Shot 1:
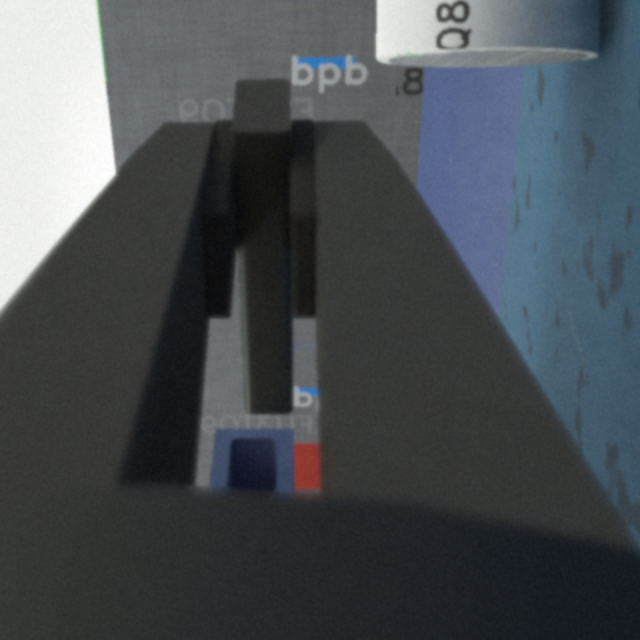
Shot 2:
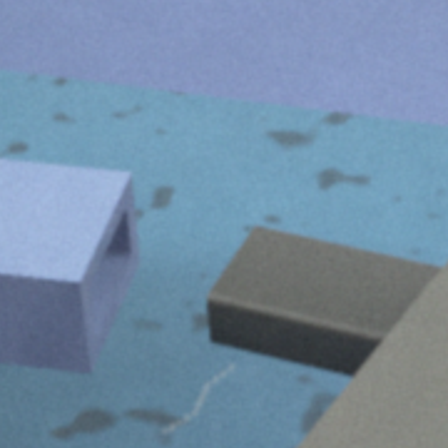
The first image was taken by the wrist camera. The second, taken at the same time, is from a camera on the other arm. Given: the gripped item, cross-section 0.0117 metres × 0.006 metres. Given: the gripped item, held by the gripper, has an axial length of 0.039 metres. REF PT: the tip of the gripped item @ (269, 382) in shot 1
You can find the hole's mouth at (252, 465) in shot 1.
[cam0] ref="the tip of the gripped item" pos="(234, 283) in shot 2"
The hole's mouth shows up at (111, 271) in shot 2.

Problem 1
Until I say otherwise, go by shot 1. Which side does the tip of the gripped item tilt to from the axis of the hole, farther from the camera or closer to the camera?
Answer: farther
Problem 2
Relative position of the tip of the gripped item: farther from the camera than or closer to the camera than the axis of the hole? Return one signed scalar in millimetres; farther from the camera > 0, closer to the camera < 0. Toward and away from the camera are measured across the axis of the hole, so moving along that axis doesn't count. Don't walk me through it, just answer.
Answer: 2.8
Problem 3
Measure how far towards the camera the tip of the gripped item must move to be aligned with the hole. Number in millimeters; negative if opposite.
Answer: 2.8
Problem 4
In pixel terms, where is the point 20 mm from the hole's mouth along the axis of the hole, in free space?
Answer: (248, 329)
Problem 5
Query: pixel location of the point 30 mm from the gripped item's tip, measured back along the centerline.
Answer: (264, 179)
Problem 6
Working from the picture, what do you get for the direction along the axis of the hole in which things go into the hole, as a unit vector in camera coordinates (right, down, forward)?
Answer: [0.01, 0.90, 0.44]
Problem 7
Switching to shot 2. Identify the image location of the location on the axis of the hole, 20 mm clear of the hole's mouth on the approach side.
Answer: (326, 295)
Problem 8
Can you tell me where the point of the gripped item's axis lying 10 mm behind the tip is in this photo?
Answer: (335, 307)
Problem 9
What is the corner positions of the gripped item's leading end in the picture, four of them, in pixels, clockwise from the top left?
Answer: (257, 221), (261, 271), (210, 347), (205, 296)
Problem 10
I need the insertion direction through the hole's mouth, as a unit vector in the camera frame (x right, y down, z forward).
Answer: [-0.97, -0.09, 0.21]
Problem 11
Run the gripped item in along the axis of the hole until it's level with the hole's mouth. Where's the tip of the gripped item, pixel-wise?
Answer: (122, 271)
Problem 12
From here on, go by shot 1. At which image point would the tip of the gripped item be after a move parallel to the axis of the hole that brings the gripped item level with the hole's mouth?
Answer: (270, 451)
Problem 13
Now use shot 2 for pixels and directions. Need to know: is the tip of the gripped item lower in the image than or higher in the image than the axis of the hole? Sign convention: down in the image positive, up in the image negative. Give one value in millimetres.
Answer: -0.1
